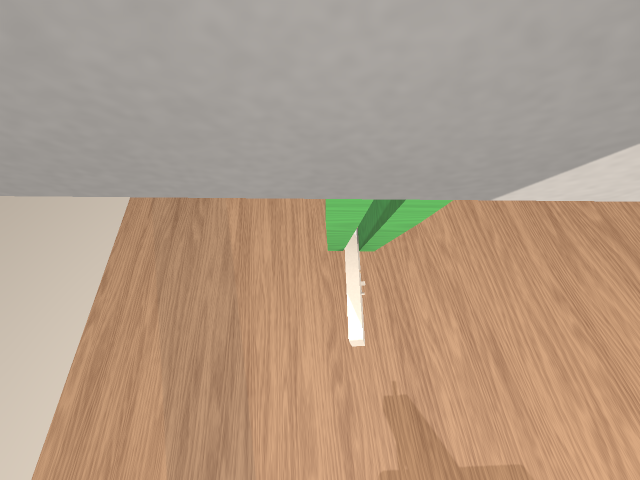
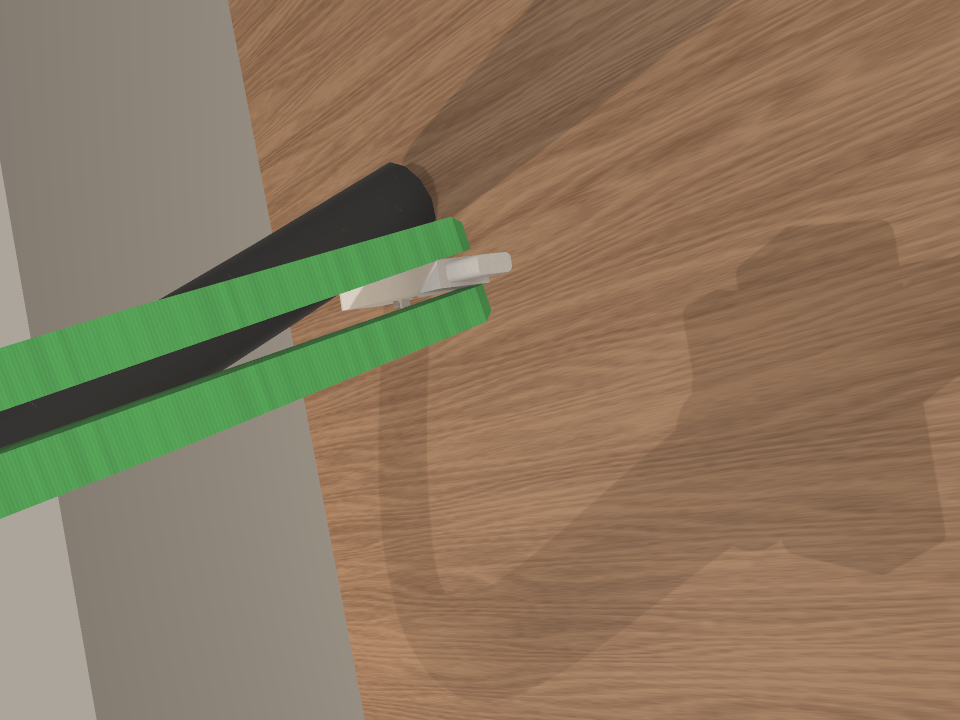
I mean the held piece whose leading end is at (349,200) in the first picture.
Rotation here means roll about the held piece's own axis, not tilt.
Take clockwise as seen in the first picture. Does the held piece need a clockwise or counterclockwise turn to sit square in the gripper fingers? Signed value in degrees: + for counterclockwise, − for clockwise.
-12
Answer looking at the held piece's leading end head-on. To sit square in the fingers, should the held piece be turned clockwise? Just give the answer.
No
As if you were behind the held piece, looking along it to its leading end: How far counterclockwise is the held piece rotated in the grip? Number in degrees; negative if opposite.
12
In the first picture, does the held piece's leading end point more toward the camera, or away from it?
Away
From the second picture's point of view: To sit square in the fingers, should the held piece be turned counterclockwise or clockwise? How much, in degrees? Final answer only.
Counterclockwise, 12 degrees
